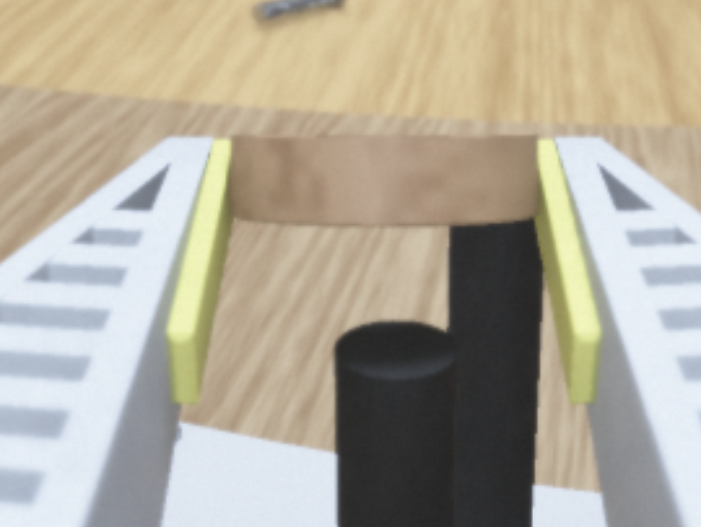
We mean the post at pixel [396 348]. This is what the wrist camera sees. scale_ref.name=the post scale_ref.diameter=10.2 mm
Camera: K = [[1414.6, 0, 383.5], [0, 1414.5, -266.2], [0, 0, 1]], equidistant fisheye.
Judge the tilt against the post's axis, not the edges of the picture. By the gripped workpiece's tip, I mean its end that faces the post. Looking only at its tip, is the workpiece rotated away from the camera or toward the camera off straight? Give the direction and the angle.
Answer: Toward the camera, 20°
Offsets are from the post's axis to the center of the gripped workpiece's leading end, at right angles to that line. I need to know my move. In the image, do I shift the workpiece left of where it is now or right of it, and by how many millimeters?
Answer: Right of it, 1 mm
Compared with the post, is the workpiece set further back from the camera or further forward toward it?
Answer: Further back
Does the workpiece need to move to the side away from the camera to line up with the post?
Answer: No
